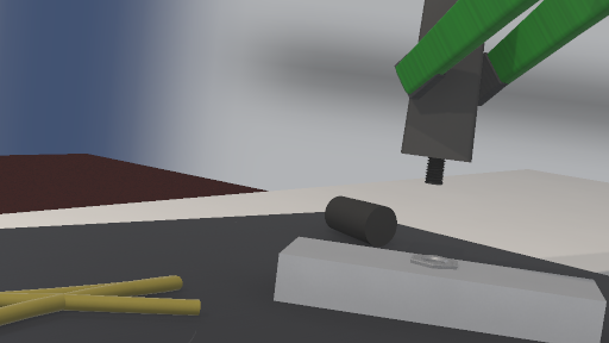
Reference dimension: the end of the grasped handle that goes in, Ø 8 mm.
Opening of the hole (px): (434, 259)
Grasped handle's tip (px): (433, 183)
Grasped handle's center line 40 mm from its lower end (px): (446, 88)
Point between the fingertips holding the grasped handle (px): (438, 86)
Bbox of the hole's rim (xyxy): [422, 256, 446, 262]
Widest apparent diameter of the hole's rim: 24 px
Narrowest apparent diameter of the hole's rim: 4 px
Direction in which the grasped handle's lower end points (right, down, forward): [-0.12, 0.98, 0.13]
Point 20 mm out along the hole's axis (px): (441, 207)
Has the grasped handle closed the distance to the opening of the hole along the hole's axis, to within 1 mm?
No
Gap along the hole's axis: 23.2 mm
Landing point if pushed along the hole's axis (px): (426, 237)
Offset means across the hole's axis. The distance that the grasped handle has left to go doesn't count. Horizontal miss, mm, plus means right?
-4.5 mm
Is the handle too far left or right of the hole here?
left
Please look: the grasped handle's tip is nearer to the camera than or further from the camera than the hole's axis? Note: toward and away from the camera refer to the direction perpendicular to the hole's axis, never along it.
Further
